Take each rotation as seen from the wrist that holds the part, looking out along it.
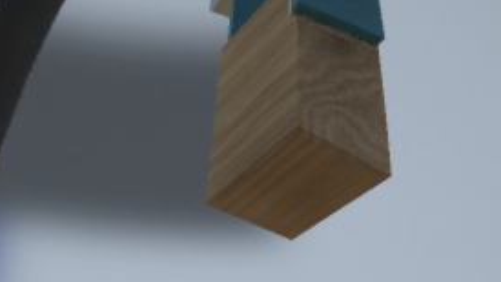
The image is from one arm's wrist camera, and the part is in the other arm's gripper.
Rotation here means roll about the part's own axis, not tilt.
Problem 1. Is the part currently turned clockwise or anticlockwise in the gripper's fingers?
Anticlockwise
